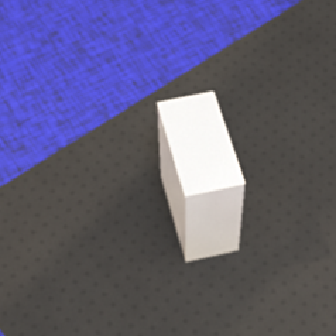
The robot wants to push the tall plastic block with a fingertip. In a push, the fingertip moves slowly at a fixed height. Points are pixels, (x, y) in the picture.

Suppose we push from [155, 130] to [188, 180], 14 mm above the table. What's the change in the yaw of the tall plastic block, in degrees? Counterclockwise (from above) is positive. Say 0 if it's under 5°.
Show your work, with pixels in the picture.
In the picture, it goes mostly down.
The center of mass is at [199, 179]. Projected to the push's height, it's at [198, 198].
The push's line passes through the center of mass.
Pushing down, through the center of mass, slides it with almost no turn.
Answer: 0
